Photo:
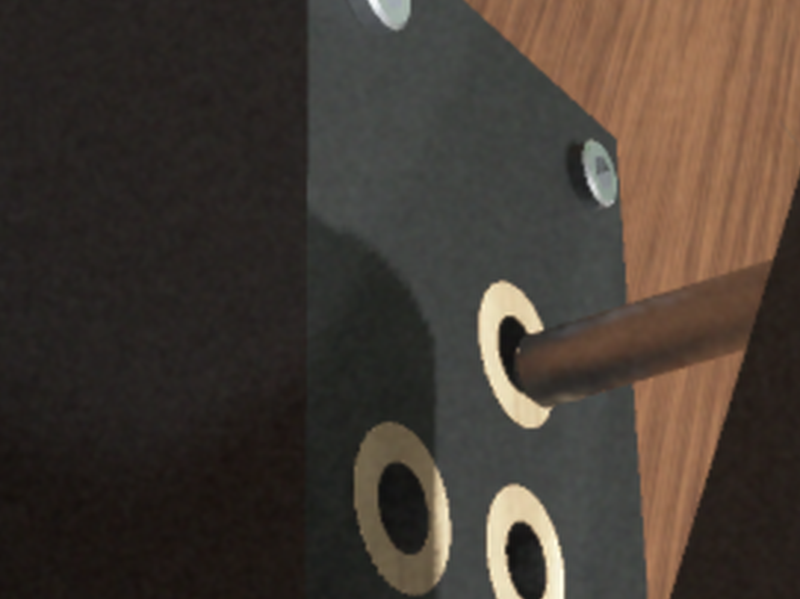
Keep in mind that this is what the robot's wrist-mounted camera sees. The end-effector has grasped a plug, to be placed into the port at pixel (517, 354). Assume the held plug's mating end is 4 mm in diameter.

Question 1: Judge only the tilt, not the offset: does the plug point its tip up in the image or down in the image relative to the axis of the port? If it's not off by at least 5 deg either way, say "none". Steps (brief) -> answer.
Tip at (528, 374)
10 mm back along its center line: (696, 323)
If it were straight, that would be at (702, 330)
The difference has a component of 8.5 px up in the image
At about 19.66 px/mm, that's 8.5 / 19.66 = 0.4 mm
Its rear end leans asin(0.4 / 10) = 2° that way, so its tip points down in the image
Final answer: none
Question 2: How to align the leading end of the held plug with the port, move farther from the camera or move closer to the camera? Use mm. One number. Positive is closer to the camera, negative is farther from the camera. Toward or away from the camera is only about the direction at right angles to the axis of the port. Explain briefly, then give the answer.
Tip at (528, 374), port at (517, 354)
Gap along the axis ≈ 5.4 mm
Pushed straight in, it lands at (439, 396)
Its miss has a component of 85.5 px closer to the camera
Scale that way ≈ 8.34 px/mm
Offset = 85.5 / 8.34 = 10.3 mm
Final answer: -10.3
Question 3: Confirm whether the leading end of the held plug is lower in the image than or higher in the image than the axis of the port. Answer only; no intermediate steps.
Lower
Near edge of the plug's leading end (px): (515, 377)
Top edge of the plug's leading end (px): (521, 348)
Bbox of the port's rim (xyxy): [496, 315, 536, 394]
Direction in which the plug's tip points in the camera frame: [-0.90, 0.28, 0.33]
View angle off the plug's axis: 61 deg
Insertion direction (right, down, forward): [-0.93, 0.24, 0.28]
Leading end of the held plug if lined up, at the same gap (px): (599, 333)
